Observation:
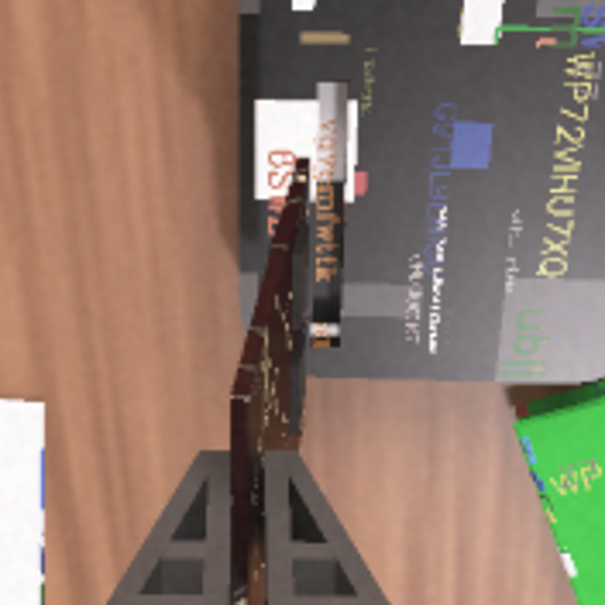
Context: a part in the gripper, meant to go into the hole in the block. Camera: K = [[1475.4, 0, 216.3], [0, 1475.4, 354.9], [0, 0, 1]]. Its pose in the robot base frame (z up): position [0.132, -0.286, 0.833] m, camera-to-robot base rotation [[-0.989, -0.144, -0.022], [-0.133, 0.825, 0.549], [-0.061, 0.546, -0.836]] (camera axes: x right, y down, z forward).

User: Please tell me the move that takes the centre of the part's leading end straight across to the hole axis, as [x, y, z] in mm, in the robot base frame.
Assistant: [-3.5, -0.2, 0.0]
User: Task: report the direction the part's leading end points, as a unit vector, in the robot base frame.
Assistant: [-0.10, -0.02, -0.99]
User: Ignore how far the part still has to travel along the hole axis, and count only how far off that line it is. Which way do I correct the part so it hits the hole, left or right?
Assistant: right
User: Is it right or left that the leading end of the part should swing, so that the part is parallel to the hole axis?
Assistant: Left
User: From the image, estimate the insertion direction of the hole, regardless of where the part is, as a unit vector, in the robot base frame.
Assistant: [0.00, 0.00, -1.00]
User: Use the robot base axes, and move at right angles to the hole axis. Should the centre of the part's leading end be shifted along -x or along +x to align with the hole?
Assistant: -x
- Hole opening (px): [329, 220]
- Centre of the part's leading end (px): [301, 296]
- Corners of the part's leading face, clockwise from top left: [297, 155], [311, 156], [304, 422], [292, 421]
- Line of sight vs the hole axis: 28 degrees
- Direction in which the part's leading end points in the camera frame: [0.17, -0.54, 0.82]
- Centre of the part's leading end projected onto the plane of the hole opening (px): [303, 218]
